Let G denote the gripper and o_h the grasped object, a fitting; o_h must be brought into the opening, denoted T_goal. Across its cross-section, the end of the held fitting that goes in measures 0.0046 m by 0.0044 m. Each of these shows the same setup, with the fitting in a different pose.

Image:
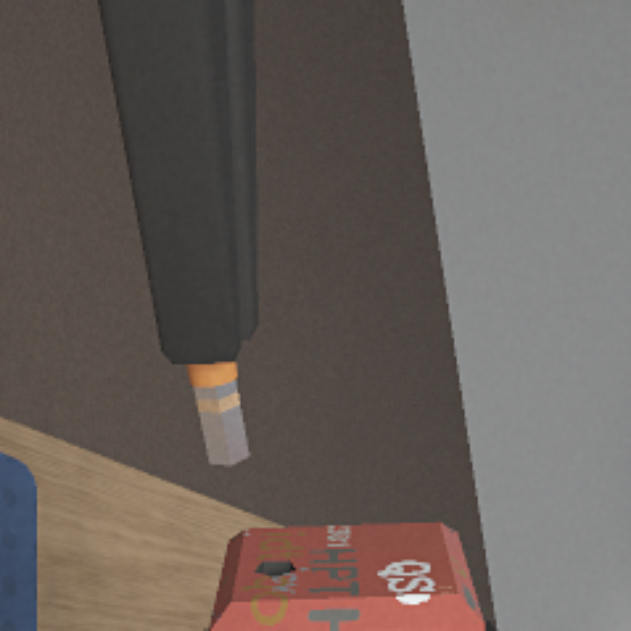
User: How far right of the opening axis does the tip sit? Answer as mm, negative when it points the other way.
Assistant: -4
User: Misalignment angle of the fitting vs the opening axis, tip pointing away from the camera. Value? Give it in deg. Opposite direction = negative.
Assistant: +4
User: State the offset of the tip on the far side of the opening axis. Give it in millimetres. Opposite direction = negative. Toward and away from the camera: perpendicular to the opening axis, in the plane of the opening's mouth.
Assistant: +6
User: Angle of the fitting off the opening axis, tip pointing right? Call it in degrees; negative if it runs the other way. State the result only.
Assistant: +6
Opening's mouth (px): (275, 568)
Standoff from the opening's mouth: 11 mm

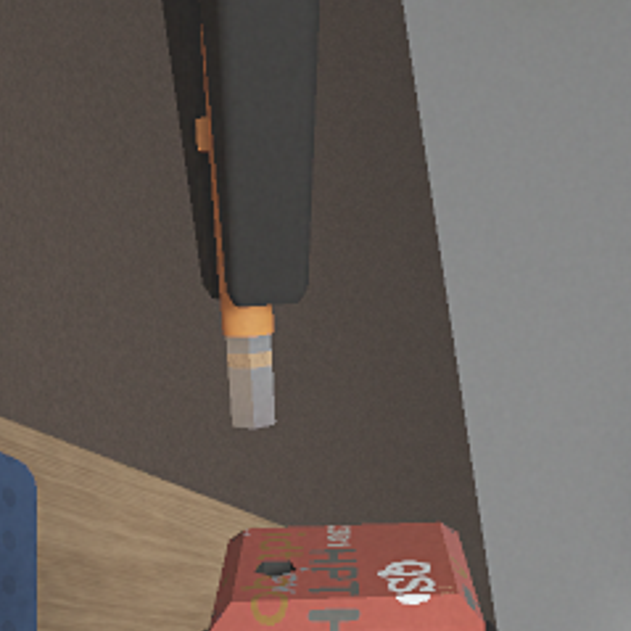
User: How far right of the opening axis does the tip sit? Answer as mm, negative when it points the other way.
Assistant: -1
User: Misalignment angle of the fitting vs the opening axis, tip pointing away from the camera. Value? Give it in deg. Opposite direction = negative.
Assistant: -4
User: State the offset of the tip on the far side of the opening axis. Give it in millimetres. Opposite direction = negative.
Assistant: +1
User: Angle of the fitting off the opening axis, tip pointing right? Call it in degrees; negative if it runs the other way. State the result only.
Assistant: 0
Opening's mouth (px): (275, 568)
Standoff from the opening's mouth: 16 mm

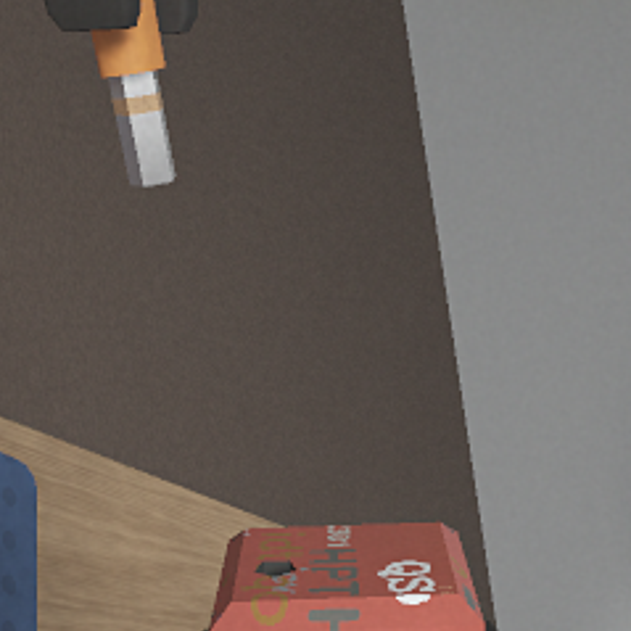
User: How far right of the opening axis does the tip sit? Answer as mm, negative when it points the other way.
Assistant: -9
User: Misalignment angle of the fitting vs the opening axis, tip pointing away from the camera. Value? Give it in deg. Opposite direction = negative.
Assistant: +4
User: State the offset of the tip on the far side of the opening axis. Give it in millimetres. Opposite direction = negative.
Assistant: +2
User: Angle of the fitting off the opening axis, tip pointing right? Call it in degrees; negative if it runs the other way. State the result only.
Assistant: +5
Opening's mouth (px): (275, 568)
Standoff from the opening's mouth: 41 mm

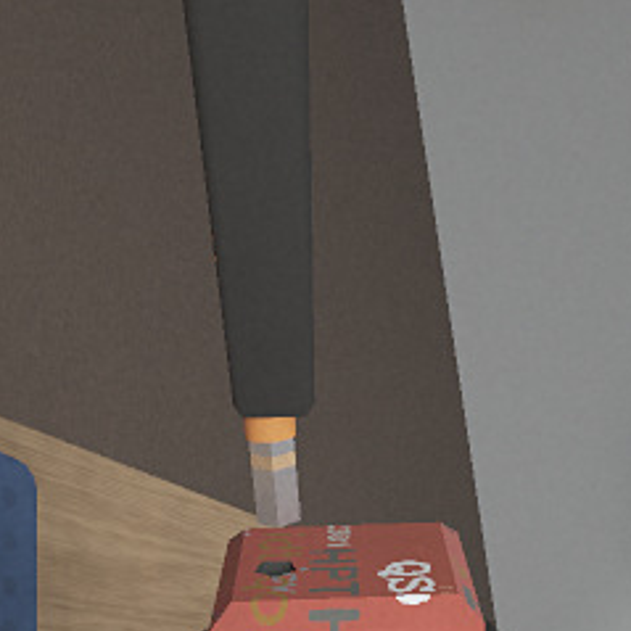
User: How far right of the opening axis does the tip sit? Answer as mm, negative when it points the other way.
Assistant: +1
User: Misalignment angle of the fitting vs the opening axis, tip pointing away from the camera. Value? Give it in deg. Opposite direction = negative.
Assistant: 0
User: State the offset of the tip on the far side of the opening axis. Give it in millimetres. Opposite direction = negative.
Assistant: -3
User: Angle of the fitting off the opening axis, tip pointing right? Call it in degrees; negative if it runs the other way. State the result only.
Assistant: +2
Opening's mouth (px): (275, 568)
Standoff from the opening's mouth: 7 mm

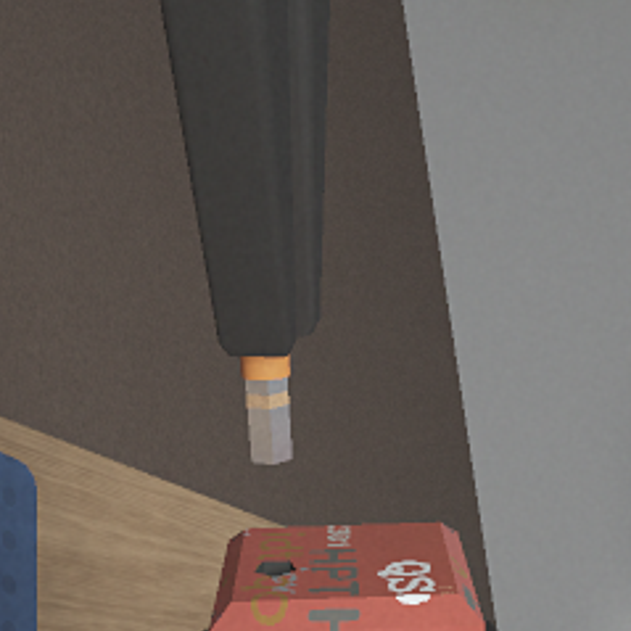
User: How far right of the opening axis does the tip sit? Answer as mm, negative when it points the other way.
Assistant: 0
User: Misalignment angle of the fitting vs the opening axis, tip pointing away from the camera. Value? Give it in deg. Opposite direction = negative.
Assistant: -2
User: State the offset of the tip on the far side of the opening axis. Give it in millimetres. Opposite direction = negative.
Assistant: +6
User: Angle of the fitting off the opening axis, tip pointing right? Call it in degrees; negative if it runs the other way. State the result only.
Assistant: 0
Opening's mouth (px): (275, 568)
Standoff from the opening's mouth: 11 mm

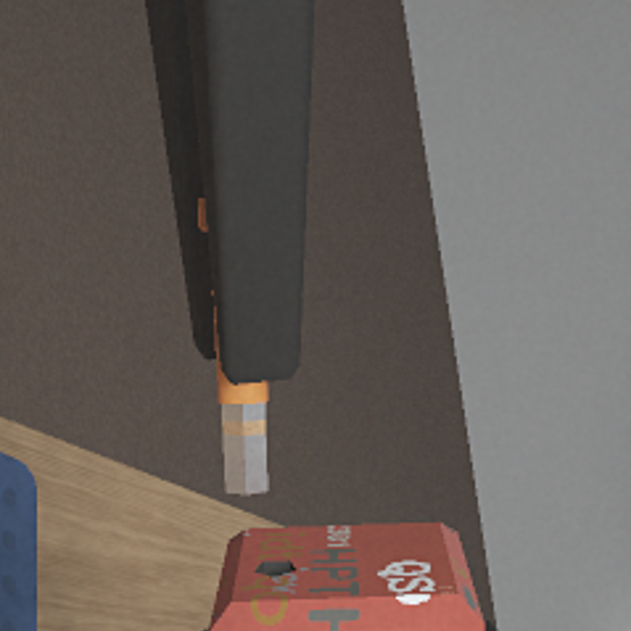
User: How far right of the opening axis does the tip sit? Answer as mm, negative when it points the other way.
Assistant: -3
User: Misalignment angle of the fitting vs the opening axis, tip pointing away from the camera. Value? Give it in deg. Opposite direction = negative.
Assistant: -11
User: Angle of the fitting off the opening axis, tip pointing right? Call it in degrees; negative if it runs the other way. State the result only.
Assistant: -2
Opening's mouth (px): (275, 568)
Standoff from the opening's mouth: 9 mm

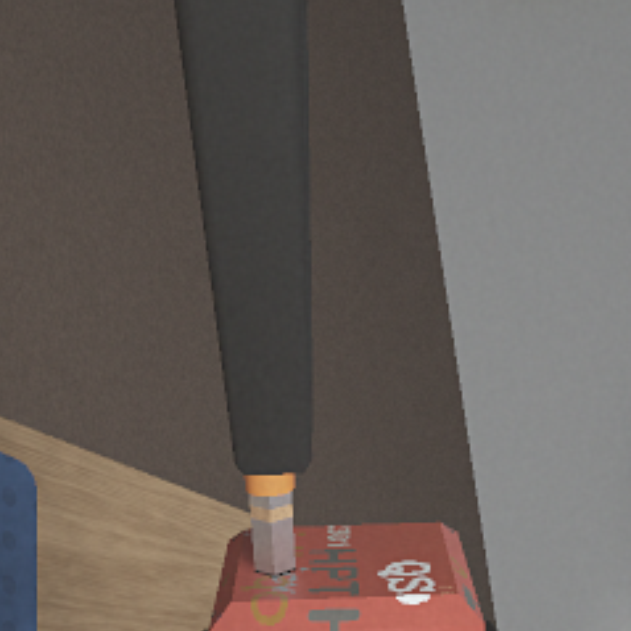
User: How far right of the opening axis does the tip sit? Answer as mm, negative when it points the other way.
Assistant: 0
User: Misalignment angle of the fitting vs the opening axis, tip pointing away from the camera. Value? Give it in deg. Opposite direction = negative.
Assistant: 0
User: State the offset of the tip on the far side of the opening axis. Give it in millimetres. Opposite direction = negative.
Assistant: 0
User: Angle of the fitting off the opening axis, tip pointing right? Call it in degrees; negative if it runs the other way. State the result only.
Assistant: 0
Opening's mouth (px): (275, 568)
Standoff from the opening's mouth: 0 mm

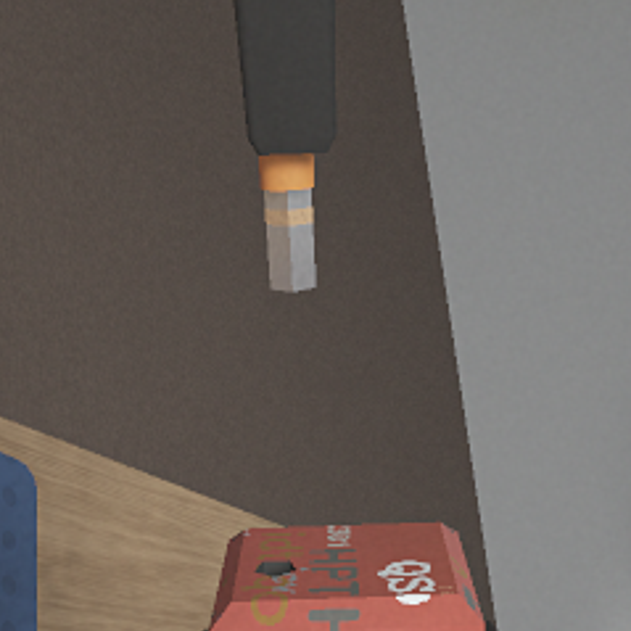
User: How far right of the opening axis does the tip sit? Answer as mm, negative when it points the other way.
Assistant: +4
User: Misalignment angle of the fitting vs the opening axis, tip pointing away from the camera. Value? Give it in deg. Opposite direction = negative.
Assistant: +3
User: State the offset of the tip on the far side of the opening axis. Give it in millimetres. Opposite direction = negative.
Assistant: +1
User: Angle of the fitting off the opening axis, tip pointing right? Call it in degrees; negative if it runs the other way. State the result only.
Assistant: 0
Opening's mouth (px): (275, 568)
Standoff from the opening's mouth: 31 mm
